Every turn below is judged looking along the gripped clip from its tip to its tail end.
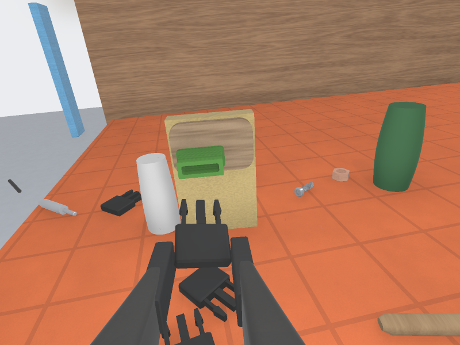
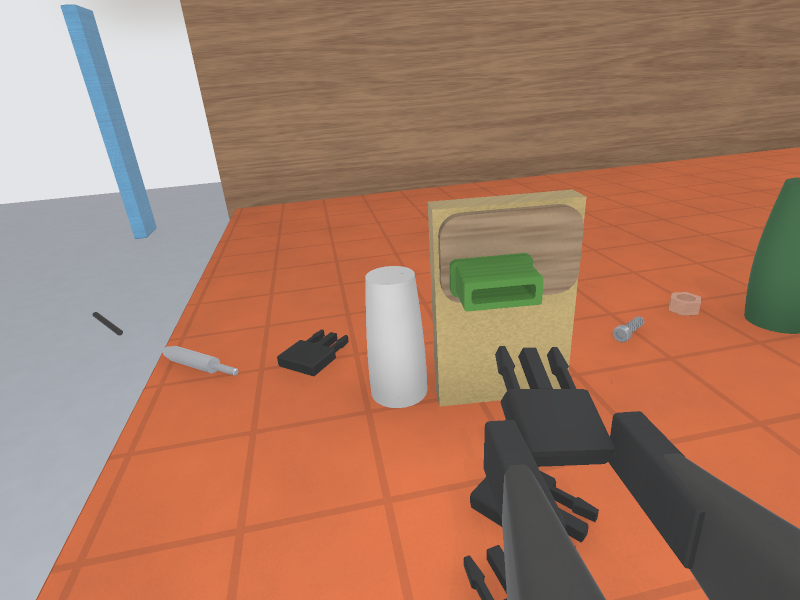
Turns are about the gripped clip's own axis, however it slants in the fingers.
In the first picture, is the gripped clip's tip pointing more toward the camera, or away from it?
Away
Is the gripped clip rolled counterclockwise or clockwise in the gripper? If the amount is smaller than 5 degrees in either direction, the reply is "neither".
Counterclockwise
